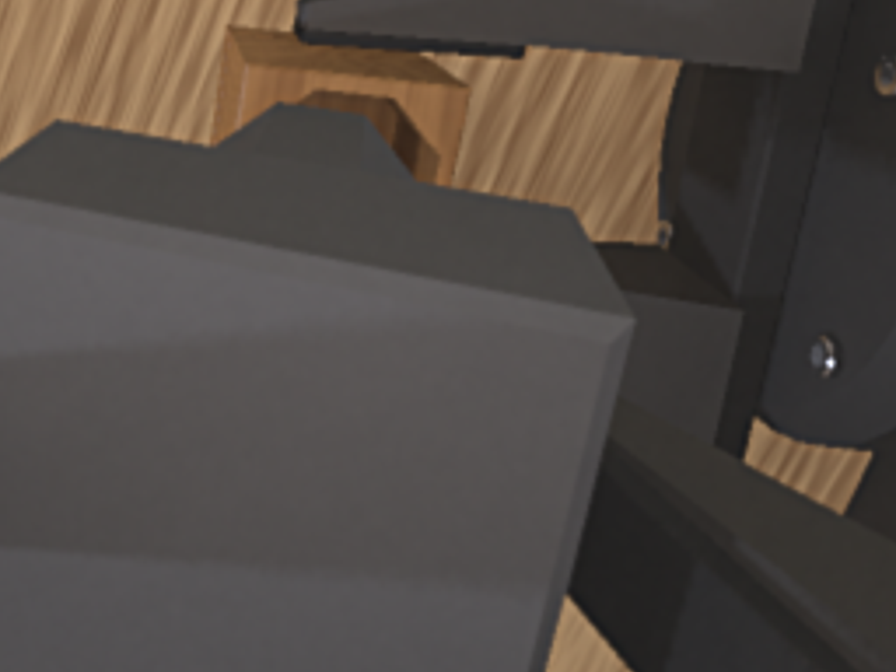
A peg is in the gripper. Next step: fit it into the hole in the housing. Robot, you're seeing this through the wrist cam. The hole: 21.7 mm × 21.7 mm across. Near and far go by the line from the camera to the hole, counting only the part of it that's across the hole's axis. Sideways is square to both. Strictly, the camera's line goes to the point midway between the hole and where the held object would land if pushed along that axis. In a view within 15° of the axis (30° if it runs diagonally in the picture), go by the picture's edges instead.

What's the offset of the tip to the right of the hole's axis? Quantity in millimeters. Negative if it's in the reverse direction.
-4.6

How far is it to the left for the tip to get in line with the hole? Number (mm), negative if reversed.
-4.6

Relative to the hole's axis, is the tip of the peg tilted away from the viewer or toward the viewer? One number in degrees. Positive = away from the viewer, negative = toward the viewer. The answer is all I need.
7

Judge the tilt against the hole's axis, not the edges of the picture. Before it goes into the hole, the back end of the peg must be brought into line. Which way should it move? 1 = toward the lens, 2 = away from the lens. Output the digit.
2

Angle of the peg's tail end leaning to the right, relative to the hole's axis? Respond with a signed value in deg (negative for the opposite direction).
-10

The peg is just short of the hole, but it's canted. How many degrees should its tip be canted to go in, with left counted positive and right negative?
+10°

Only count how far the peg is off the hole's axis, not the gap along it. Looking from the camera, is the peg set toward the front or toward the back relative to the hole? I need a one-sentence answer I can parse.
It is set toward the front.

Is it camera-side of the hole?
Yes.

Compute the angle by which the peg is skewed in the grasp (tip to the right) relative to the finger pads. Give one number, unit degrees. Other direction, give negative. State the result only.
23

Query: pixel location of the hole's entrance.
(339, 181)

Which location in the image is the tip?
(305, 205)

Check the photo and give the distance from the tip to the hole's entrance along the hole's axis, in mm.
13.8 mm

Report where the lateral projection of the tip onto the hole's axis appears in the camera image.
(362, 219)
